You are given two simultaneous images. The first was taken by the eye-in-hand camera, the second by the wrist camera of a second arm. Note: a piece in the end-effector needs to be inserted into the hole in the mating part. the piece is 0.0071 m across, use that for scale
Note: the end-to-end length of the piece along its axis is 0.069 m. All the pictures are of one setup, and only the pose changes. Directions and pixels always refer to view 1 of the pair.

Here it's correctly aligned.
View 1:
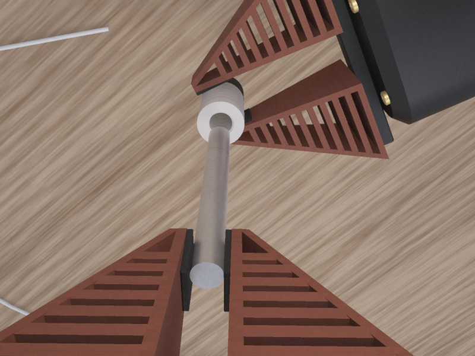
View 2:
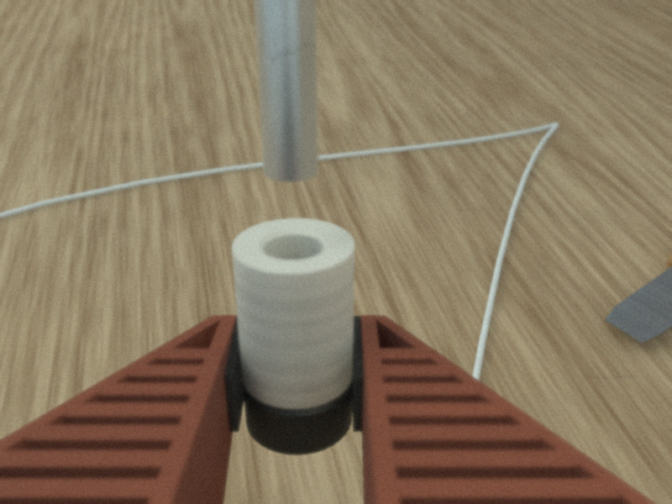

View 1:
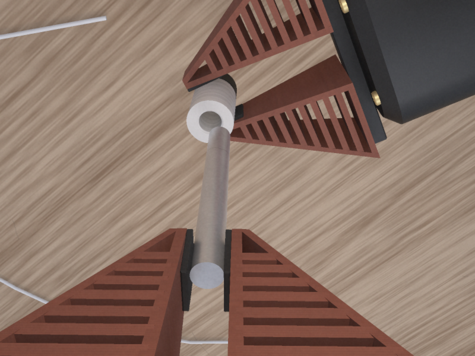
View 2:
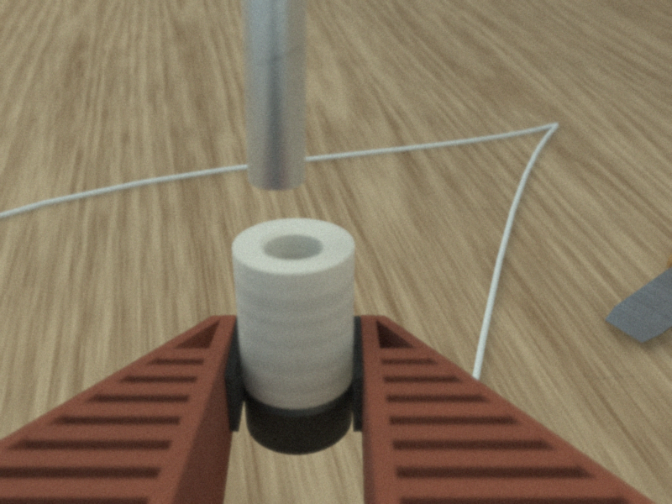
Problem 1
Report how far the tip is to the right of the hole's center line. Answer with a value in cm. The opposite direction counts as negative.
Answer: 0.39

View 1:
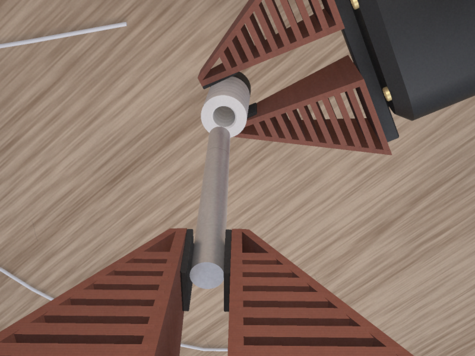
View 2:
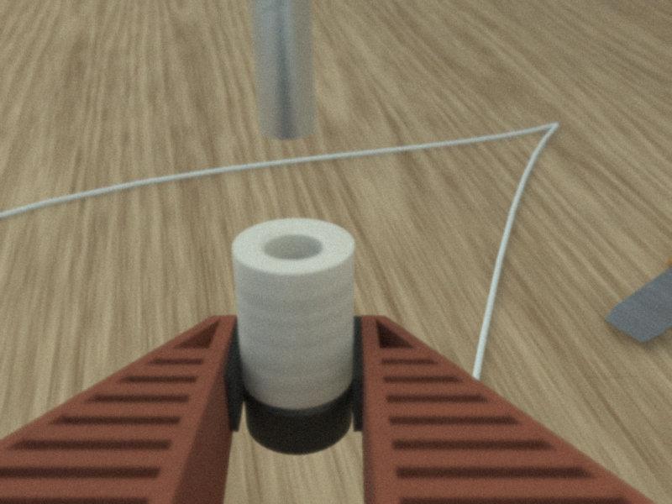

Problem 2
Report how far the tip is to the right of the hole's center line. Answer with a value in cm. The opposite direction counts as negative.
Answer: 0.02

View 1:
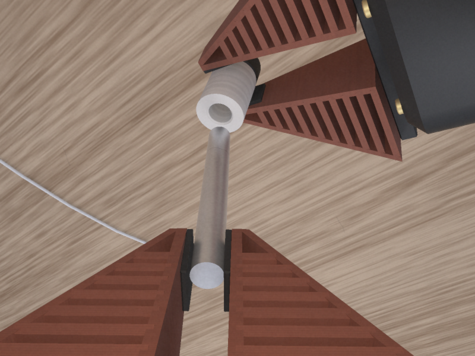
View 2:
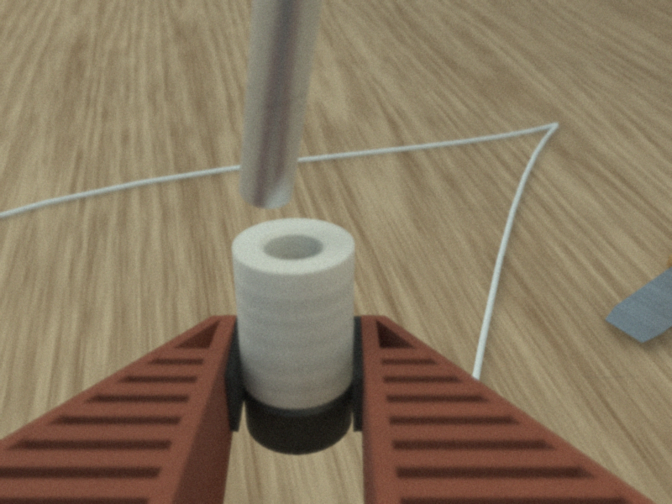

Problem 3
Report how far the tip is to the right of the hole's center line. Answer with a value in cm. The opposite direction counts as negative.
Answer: 0.26
